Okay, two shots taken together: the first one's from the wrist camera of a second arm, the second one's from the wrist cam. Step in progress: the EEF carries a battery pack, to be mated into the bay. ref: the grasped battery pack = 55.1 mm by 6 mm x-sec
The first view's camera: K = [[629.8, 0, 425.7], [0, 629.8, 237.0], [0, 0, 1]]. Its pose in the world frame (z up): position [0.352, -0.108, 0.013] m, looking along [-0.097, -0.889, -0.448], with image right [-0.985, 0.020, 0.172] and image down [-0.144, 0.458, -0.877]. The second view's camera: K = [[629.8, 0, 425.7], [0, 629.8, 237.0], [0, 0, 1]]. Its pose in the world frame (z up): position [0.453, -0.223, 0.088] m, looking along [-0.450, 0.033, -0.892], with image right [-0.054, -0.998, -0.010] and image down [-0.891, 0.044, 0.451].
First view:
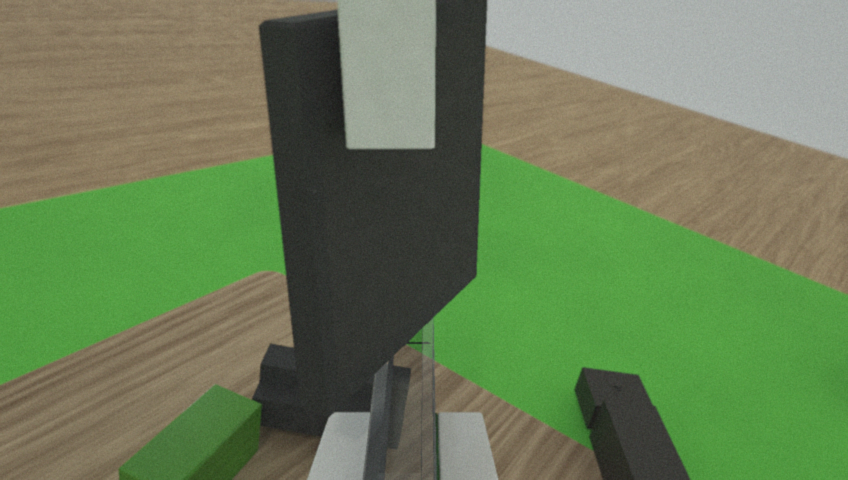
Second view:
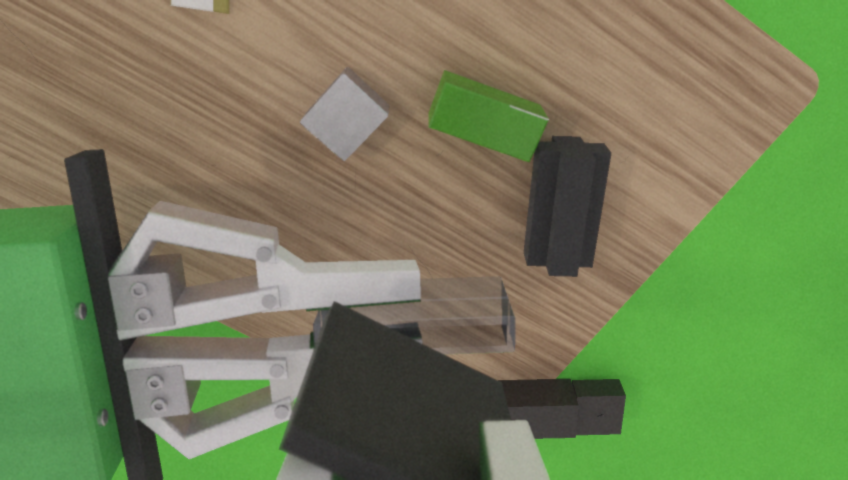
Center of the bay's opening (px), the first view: [404, 368]
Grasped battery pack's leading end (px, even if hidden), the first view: [402, 333]
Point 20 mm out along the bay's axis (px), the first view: [403, 283]
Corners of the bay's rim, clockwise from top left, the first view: [394, 297], [422, 297], [421, 472], [378, 472]
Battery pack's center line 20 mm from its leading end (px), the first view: [400, 244]
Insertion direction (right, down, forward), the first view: [0.00, 0.90, 0.43]
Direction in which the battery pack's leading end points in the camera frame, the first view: [0.00, 0.90, 0.43]
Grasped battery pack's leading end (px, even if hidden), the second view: [414, 349]
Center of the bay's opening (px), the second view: [414, 338]
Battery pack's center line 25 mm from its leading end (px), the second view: [414, 395]
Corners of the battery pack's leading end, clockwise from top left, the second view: [335, 302], [498, 382], [490, 394], [328, 316]
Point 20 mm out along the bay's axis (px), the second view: [414, 370]
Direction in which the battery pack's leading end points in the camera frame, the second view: [-0.01, -0.29, 0.96]
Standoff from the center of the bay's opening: 0.85 cm
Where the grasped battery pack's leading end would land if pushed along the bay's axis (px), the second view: [415, 336]
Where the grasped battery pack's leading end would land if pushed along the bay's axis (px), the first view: [403, 367]

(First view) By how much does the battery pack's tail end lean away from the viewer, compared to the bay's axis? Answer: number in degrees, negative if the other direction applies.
0.0

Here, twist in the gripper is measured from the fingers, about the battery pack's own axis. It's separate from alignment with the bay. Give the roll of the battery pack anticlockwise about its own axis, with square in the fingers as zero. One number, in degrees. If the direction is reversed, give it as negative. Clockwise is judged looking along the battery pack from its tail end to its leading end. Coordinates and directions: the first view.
-30.3

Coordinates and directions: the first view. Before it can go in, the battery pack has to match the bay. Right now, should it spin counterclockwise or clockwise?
counterclockwise

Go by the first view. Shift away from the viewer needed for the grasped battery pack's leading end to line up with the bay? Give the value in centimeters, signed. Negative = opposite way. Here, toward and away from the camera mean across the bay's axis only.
-0.02
